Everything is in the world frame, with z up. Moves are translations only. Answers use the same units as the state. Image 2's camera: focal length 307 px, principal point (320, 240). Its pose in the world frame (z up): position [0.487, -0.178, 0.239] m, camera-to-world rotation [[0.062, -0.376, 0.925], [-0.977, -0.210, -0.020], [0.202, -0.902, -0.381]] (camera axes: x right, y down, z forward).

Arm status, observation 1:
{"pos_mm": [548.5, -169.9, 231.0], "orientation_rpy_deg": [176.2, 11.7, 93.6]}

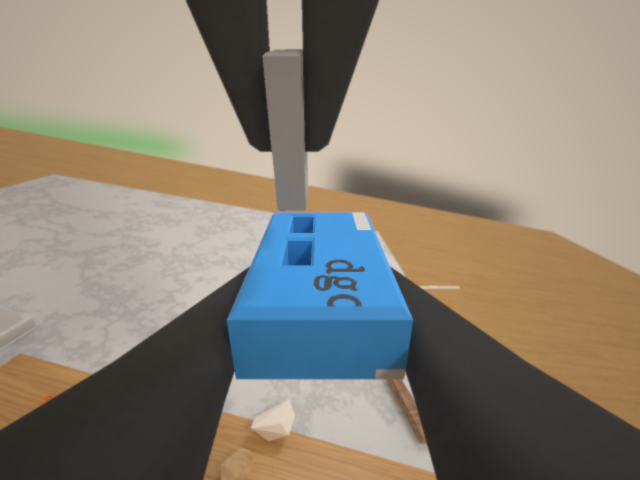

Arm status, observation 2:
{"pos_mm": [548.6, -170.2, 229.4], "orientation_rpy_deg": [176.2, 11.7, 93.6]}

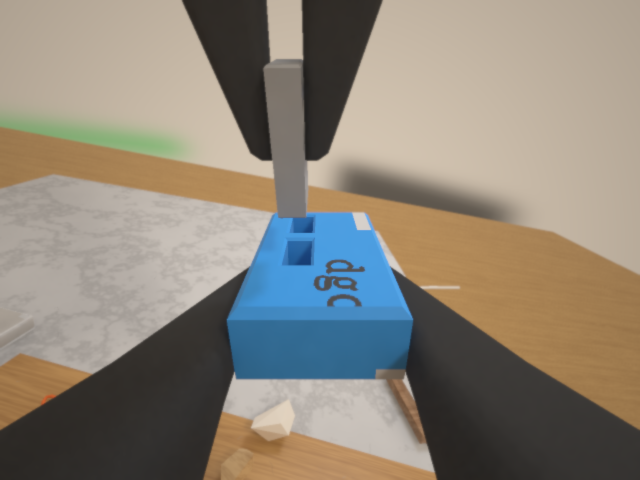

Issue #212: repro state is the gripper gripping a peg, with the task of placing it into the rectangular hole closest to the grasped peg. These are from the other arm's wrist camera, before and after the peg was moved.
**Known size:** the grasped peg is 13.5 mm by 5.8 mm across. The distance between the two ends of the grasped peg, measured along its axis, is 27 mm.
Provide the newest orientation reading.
[176.2, 11.7, 93.6]

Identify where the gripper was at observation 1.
[548.5, -169.9, 231.0]
